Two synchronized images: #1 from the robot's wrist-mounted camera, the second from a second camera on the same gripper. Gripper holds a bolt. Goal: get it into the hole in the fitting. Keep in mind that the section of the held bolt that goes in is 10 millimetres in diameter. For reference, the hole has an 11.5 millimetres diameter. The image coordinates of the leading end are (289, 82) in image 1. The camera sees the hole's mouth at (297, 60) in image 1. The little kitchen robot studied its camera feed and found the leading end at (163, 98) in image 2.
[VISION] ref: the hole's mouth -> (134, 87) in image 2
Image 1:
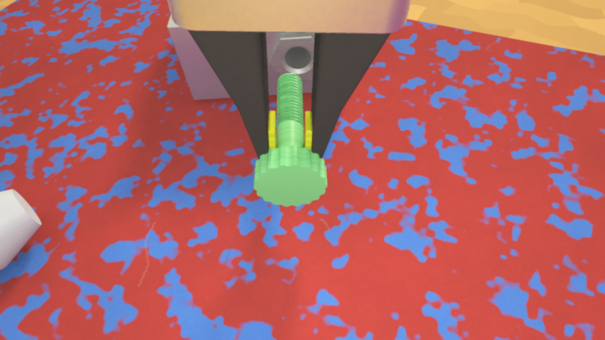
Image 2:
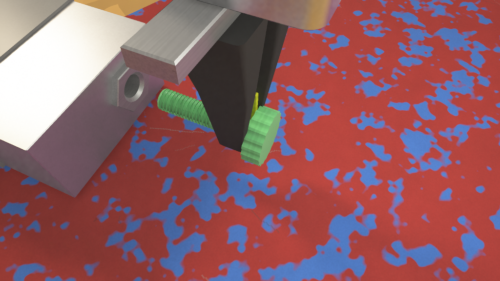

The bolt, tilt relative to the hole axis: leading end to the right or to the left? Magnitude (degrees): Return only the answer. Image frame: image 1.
0 degrees

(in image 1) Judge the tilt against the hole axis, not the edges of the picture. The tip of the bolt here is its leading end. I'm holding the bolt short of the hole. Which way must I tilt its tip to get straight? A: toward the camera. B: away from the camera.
B

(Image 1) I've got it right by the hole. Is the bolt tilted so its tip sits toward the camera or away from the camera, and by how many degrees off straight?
Tip toward the camera, 2°

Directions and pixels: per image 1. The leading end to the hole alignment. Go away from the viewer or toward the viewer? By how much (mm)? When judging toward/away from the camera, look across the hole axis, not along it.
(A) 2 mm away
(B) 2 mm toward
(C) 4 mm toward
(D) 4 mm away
D

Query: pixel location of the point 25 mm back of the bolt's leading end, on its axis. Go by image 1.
(290, 128)

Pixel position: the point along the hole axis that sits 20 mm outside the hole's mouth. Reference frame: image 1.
(298, 91)

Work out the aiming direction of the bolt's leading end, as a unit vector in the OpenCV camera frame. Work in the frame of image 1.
[-0.03, -0.81, 0.59]

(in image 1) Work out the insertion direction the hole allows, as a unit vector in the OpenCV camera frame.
[-0.02, -0.79, 0.61]

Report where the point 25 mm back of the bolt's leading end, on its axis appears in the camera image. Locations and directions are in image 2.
(214, 118)

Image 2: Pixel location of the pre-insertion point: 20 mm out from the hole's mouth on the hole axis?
(171, 100)

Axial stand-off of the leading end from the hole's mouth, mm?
19 mm

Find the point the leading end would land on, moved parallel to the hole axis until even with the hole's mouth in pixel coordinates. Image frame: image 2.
(128, 86)

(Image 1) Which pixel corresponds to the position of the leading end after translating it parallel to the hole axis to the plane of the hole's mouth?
(289, 53)

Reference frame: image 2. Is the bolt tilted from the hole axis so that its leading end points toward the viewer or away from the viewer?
toward

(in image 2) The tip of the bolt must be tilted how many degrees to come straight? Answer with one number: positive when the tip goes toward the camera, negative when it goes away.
-2°
